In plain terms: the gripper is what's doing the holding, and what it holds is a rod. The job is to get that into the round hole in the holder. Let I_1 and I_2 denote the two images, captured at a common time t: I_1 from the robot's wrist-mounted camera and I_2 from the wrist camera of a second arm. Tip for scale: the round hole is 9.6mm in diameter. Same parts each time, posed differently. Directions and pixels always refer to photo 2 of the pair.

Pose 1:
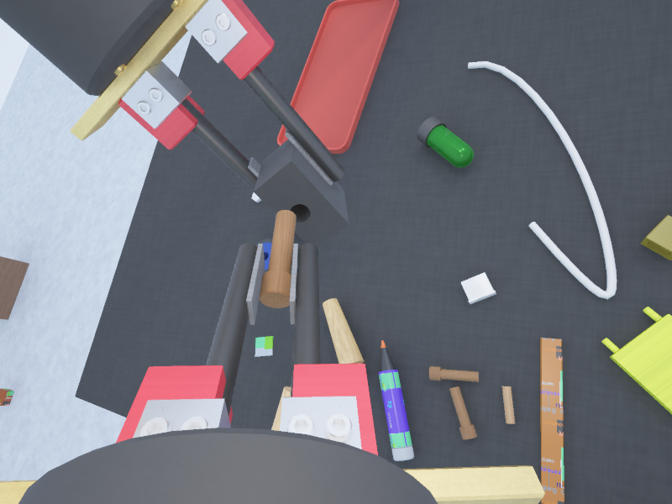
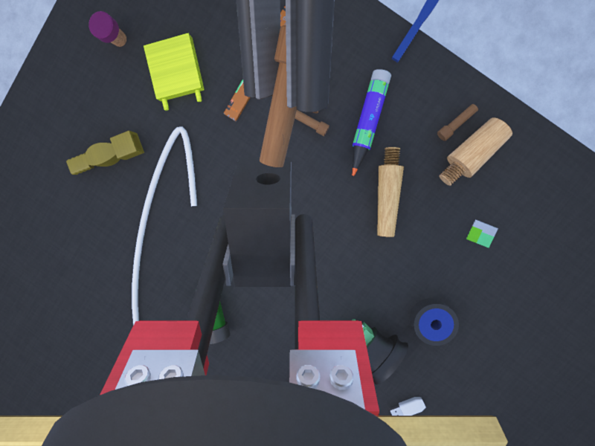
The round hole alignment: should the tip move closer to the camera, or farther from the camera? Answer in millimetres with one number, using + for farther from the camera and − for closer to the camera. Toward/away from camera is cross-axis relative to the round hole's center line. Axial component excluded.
6.5

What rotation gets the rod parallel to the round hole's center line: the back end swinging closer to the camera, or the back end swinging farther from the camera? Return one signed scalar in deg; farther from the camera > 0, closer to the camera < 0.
-11

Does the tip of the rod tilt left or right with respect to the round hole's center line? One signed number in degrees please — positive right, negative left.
-15

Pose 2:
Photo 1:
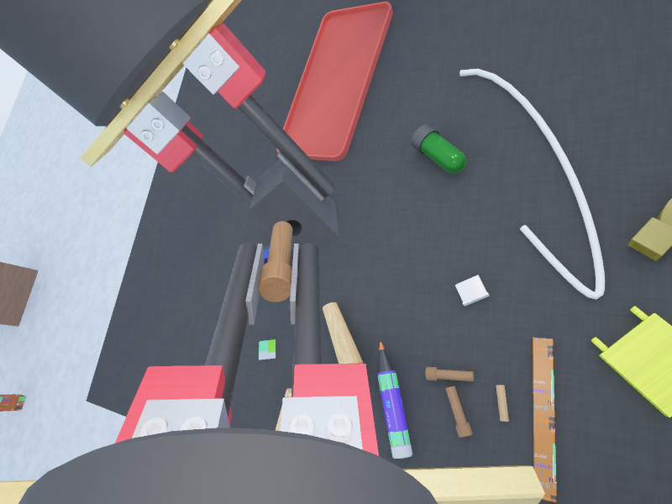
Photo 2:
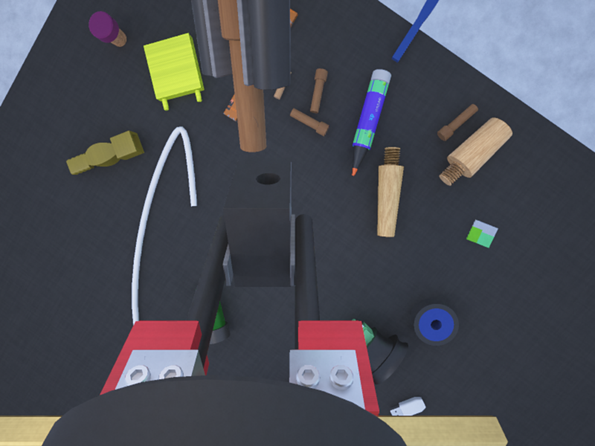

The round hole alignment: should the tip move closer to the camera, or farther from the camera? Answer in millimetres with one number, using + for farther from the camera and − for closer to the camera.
8.7

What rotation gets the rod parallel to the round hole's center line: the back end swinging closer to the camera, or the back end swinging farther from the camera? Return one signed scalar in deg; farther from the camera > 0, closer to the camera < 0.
0

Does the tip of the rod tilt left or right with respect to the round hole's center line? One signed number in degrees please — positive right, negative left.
0

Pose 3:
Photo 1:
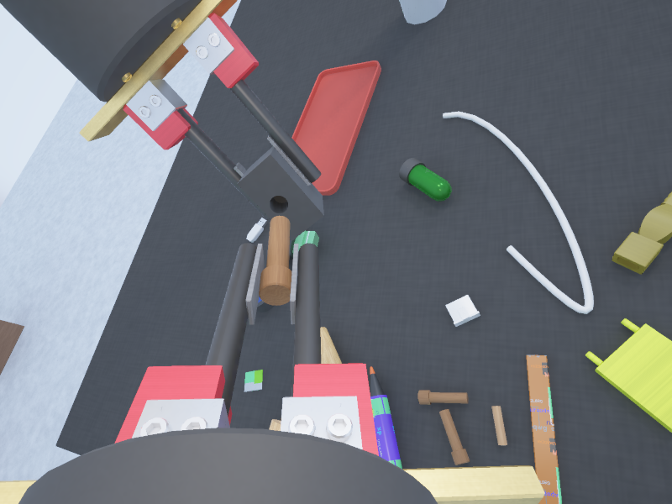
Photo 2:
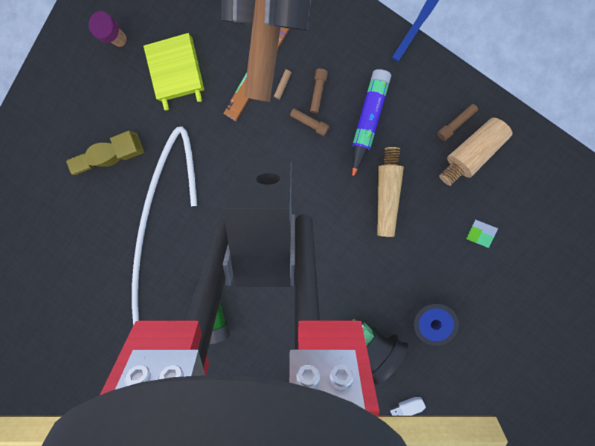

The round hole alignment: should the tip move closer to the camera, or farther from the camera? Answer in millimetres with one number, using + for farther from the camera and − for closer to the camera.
-1.9

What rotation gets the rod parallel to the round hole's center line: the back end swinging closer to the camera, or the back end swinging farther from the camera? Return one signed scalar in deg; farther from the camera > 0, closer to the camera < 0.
-14

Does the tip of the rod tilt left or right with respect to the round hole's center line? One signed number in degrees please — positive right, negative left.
-12

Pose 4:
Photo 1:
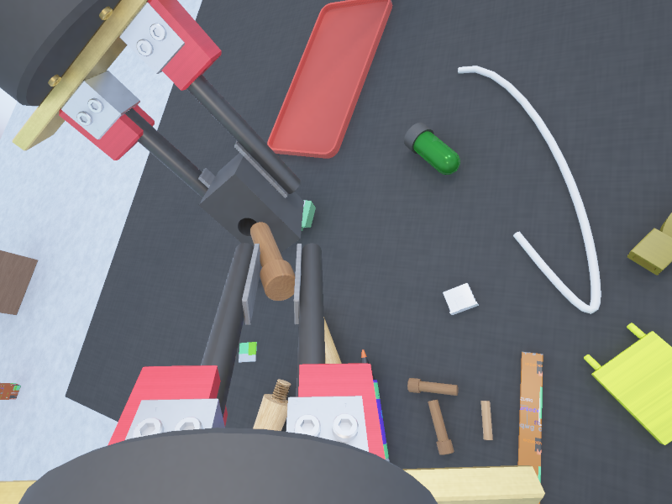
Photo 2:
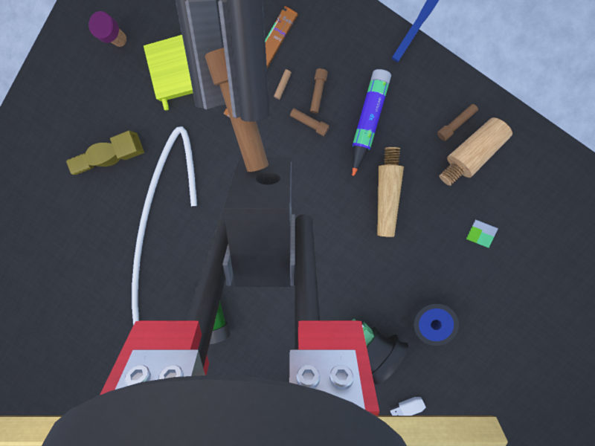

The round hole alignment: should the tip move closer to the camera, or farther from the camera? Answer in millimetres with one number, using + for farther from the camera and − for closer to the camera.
-4.2

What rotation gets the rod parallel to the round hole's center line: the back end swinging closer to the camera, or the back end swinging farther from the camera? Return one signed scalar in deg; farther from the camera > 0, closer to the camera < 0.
-13

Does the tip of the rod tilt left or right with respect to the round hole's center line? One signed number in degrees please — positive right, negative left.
13
